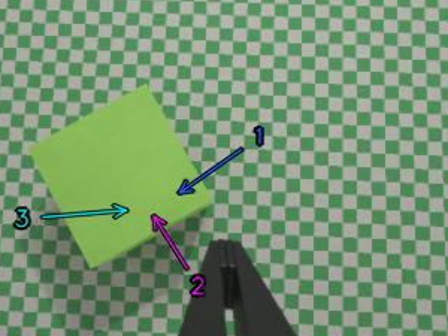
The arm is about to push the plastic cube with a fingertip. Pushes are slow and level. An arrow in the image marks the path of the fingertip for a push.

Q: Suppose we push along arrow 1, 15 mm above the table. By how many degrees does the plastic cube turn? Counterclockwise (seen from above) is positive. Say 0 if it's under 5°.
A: -37
